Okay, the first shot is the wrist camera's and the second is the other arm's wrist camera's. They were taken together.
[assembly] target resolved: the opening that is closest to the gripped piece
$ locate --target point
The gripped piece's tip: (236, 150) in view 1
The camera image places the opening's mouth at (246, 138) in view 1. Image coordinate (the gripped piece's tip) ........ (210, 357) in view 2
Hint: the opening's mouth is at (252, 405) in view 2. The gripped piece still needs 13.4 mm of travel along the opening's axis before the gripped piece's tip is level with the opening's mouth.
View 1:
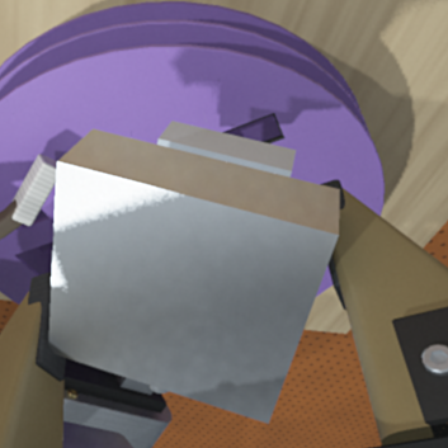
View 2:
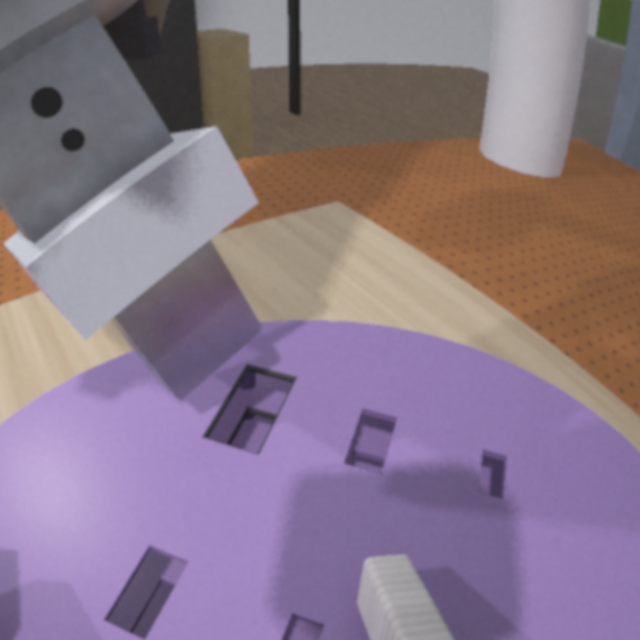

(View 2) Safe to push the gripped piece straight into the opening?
No. Swing the gripped piece's back end 25° to the right and 4° nearer to the camera, pivoting on its tip. Turn it 32° anticlockwise, as seen from its back end. Shift the gripped piece 8.2 mm to the right and 1.4 mm nearer to the camera. Then guide it straight in.

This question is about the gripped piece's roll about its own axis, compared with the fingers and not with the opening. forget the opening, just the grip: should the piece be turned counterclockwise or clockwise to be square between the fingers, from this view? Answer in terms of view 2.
counterclockwise

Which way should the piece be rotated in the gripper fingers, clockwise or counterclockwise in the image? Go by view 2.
Counterclockwise

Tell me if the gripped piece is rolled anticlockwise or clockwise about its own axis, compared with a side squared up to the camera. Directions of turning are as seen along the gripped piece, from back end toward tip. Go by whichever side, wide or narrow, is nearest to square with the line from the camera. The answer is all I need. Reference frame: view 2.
anticlockwise
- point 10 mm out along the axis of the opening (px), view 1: (249, 157)
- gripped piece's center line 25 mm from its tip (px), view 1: (222, 181)
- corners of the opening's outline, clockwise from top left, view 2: (248, 365), (294, 377), (256, 452), (205, 436)
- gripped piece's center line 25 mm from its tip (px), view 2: (144, 260)
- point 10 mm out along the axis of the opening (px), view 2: (251, 372)
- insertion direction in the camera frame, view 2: [0.06, 0.73, 0.69]
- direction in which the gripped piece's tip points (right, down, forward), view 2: [0.47, 0.68, 0.56]
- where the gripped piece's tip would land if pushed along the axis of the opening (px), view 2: (214, 402)
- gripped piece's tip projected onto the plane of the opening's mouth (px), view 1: (232, 124)
